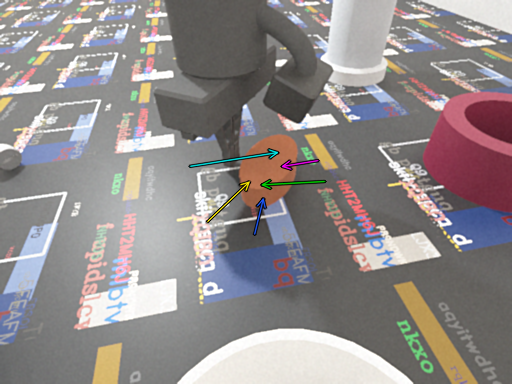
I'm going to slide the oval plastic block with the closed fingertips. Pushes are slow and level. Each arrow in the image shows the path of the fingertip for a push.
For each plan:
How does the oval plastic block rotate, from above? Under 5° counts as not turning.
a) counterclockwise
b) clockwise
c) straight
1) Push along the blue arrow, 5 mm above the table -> c
